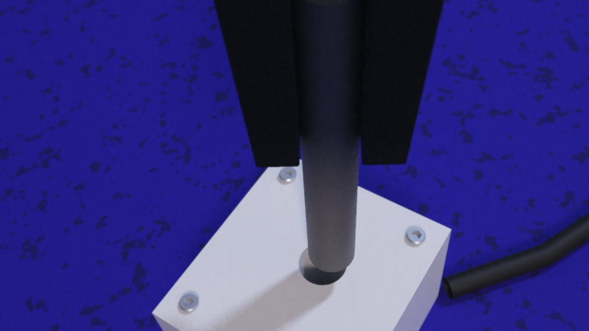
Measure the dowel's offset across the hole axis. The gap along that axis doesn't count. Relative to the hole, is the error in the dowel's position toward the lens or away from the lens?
Toward the lens
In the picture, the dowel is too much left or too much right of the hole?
Too much right
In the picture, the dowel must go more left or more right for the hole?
More left
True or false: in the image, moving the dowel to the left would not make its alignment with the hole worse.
True
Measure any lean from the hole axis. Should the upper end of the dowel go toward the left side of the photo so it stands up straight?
Yes
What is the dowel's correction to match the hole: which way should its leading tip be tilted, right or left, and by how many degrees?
Right, 2.0 degrees
